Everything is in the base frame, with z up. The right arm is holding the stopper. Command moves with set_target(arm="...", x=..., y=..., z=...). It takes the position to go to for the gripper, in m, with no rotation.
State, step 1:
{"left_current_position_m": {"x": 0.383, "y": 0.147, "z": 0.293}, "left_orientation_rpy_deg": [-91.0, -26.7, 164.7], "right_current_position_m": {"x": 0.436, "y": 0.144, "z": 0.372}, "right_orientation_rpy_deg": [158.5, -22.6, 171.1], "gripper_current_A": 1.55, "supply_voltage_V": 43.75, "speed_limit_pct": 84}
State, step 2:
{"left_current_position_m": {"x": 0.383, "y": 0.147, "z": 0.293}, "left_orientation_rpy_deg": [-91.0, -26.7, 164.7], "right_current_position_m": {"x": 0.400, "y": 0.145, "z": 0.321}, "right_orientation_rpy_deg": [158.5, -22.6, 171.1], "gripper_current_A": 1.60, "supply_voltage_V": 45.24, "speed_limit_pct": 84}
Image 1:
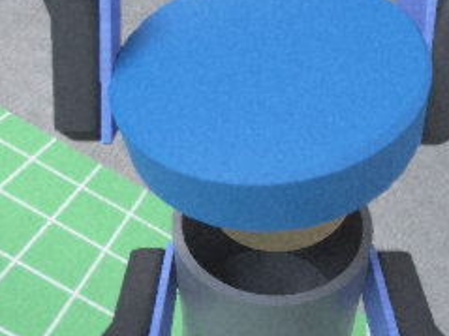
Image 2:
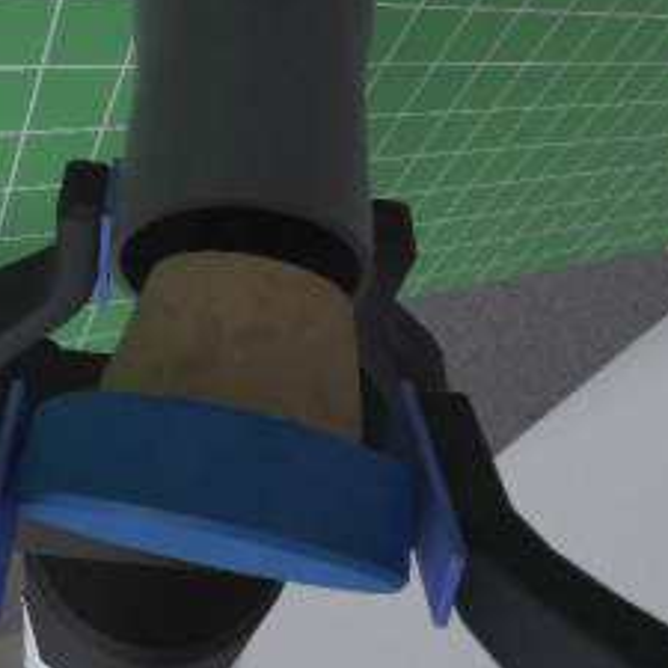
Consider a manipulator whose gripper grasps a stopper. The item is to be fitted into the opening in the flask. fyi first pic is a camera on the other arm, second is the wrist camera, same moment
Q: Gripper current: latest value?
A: 1.60 A
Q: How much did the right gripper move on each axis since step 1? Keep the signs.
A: {"x": -0.036, "y": 0.001, "z": -0.051}
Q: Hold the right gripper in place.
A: set_target(arm="right", x=0.400, y=0.145, z=0.321)
